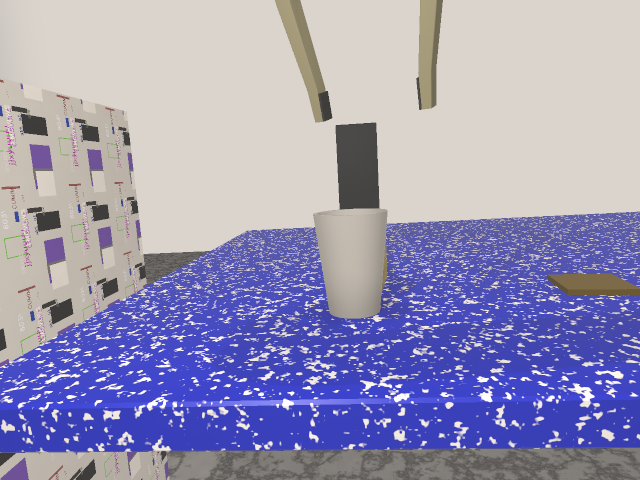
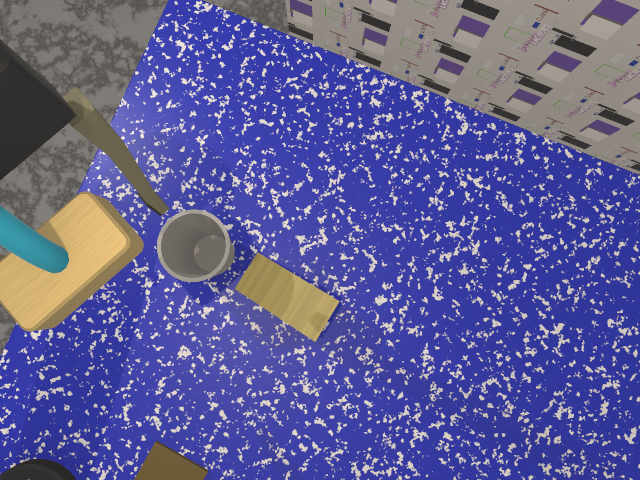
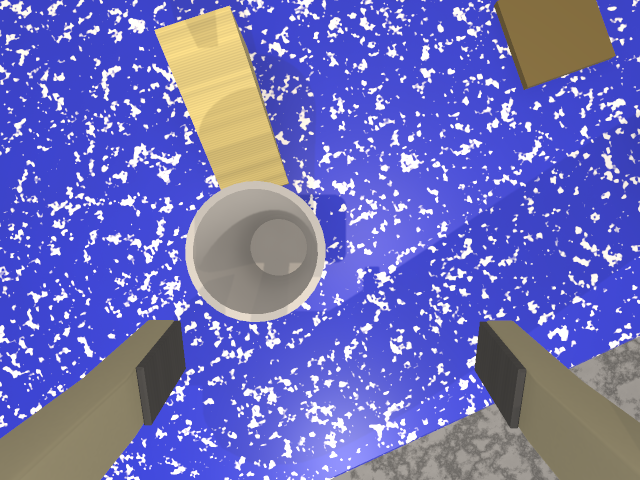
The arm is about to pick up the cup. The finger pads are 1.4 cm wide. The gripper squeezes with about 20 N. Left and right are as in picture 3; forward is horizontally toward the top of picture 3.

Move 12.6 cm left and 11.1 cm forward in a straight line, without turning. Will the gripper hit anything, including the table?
No
